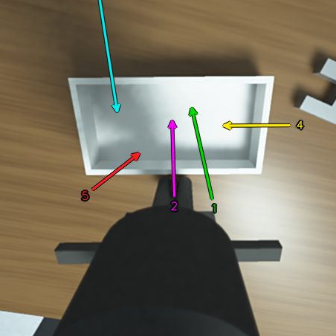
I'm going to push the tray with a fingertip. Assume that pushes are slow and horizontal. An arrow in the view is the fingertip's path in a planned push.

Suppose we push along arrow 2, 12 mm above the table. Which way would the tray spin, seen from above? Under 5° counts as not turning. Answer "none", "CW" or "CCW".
none
